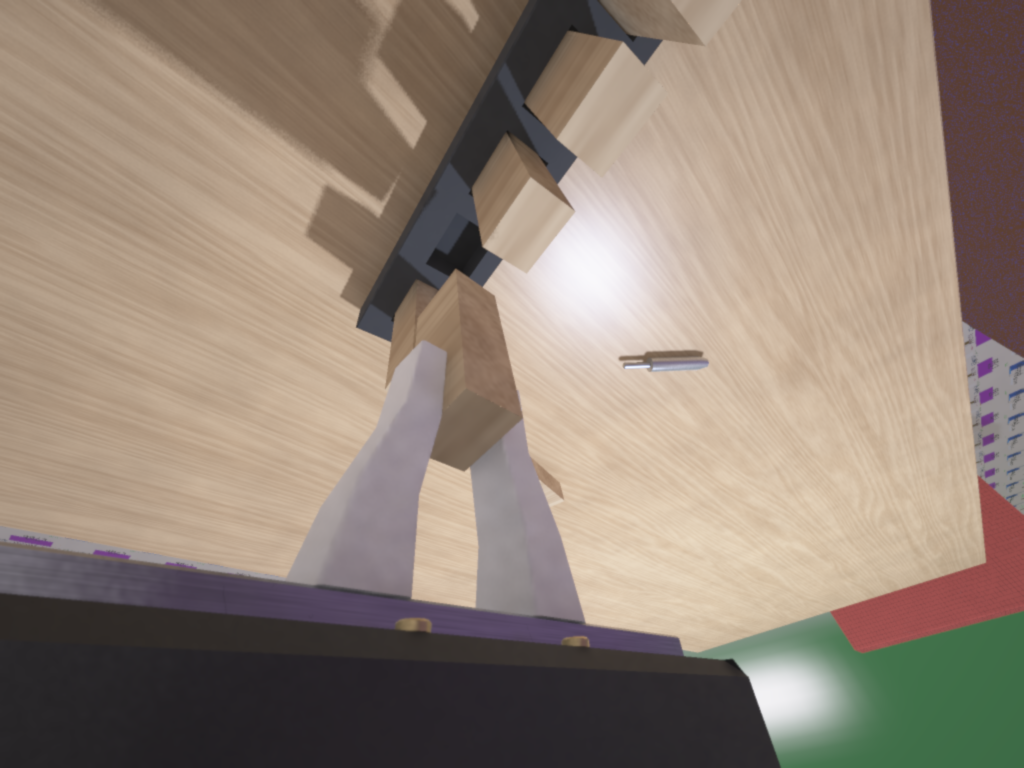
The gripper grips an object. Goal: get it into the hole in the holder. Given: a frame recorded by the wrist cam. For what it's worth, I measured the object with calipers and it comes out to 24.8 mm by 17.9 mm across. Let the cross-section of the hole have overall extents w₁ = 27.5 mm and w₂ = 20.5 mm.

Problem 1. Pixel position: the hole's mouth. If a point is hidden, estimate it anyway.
(460, 251)

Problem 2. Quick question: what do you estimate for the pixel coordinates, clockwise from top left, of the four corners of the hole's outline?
(456, 212), (496, 238), (464, 284), (425, 263)

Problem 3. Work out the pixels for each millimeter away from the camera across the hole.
2.1

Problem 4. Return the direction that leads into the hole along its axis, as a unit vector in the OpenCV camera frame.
[-0.13, -0.68, 0.72]

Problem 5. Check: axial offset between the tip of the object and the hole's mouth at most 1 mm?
No

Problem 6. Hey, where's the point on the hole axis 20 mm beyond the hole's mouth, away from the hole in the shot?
(462, 272)

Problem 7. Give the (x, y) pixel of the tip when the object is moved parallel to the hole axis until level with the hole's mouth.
(452, 257)

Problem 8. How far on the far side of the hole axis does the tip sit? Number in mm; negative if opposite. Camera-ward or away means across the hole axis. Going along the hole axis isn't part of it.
+2.7

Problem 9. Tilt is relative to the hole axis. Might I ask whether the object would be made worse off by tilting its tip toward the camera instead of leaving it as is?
No

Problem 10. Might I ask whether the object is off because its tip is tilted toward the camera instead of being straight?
No

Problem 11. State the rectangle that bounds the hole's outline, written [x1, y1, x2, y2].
[425, 212, 496, 284]

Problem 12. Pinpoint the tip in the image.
(455, 307)

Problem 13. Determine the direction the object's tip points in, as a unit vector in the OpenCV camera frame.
[-0.13, -0.63, 0.77]

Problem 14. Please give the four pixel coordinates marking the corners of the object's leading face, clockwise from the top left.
(455, 268), (494, 295), (456, 340), (417, 318)

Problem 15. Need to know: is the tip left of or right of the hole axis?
Left

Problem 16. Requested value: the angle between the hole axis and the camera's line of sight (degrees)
26°

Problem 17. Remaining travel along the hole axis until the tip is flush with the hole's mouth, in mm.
40.9 mm
